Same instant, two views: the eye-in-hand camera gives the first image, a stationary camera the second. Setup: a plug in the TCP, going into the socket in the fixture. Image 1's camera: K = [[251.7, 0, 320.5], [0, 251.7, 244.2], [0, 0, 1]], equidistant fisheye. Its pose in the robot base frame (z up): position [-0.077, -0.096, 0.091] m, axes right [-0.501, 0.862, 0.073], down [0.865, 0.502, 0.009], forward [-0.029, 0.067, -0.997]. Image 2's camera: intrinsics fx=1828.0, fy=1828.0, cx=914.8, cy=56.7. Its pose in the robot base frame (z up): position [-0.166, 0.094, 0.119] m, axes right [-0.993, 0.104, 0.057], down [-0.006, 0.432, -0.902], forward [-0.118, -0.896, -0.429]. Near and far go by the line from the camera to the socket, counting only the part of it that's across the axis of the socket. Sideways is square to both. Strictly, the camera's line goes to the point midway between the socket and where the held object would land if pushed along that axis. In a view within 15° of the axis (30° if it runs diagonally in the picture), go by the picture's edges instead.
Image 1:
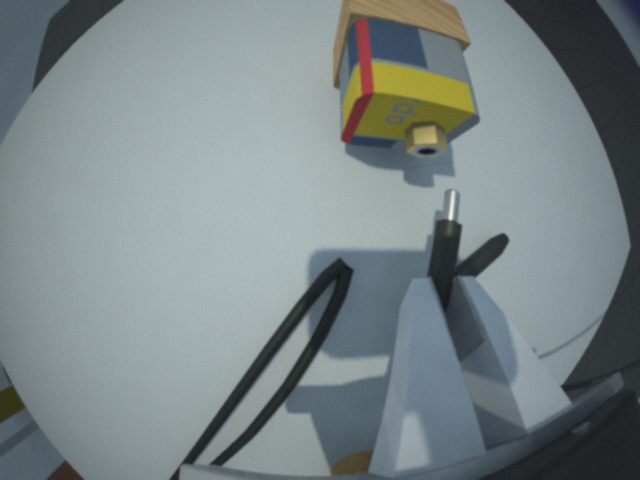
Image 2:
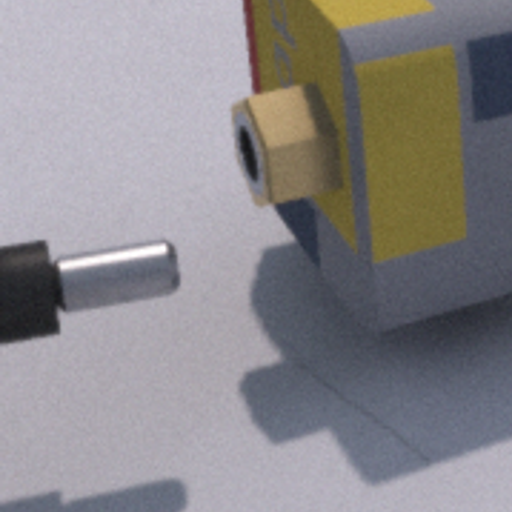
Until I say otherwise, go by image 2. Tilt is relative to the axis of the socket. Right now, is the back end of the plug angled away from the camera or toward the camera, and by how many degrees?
Away from the camera, 9 degrees
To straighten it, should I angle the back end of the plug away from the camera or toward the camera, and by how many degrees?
Toward the camera, 9 degrees
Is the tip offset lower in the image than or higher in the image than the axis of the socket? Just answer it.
lower
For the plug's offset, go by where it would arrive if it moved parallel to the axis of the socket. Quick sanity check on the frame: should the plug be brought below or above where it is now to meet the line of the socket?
Above
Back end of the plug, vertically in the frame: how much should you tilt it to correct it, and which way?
5°, down
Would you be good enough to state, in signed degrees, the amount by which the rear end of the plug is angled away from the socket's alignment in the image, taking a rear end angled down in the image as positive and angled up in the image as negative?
-5°
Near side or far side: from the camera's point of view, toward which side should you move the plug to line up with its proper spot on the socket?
Far side
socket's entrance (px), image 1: [426, 151]
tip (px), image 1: [452, 190]
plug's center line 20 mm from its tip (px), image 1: [445, 250]
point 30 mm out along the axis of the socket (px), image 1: [430, 249]
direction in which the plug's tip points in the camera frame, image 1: [0.18, -0.98, 0.01]
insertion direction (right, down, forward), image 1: [0.01, -1.00, -0.01]
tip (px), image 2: [177, 265]
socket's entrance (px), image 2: [249, 154]
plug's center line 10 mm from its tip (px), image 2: [64, 284]
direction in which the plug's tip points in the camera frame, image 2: [0.90, -0.14, 0.41]
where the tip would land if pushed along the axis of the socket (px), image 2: [288, 236]
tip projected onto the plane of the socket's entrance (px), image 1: [450, 160]
